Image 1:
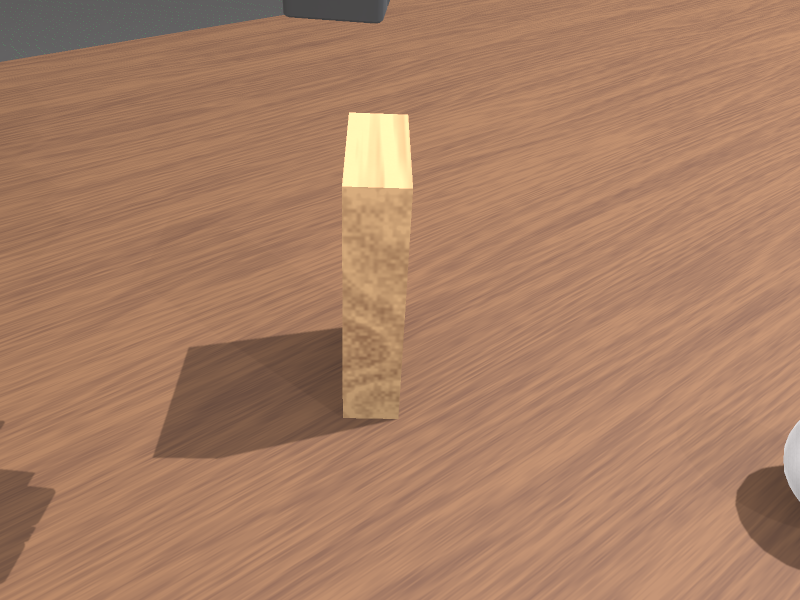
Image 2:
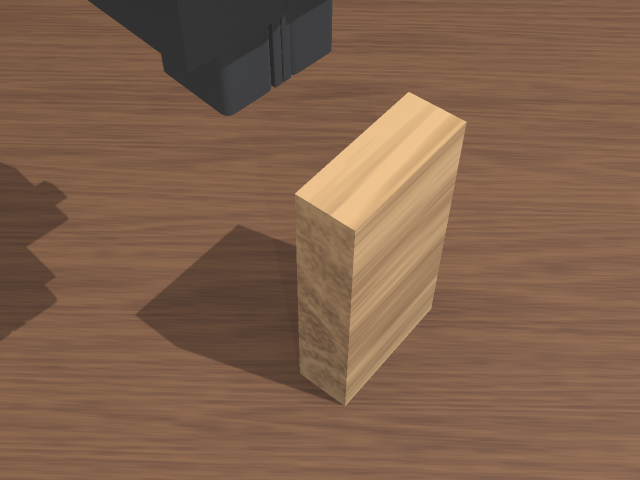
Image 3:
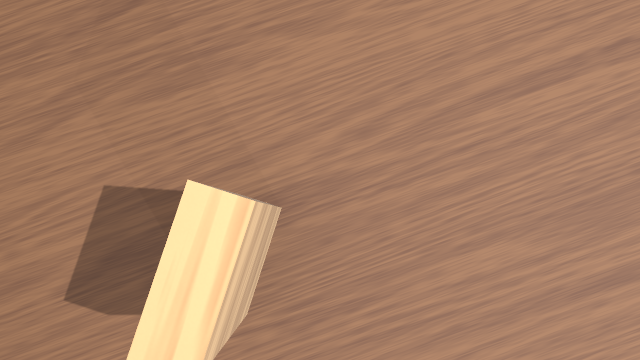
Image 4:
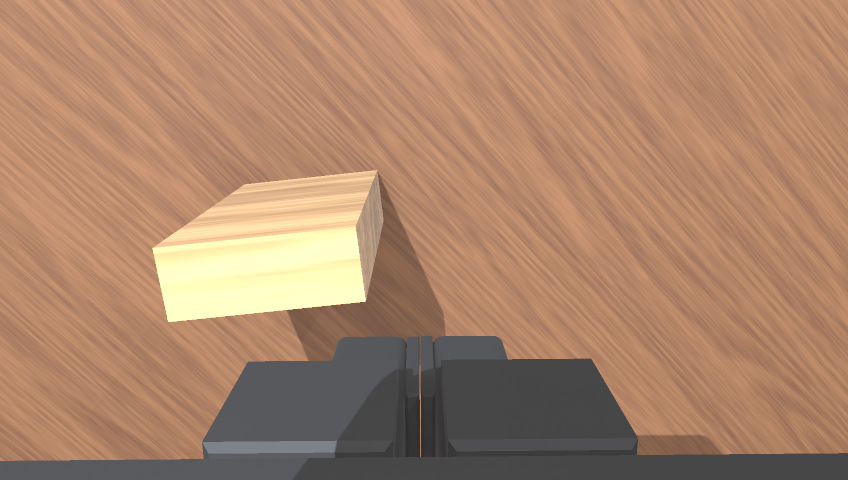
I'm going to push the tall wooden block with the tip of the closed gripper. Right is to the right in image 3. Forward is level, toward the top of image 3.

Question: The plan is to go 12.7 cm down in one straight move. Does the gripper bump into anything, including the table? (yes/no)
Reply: yes
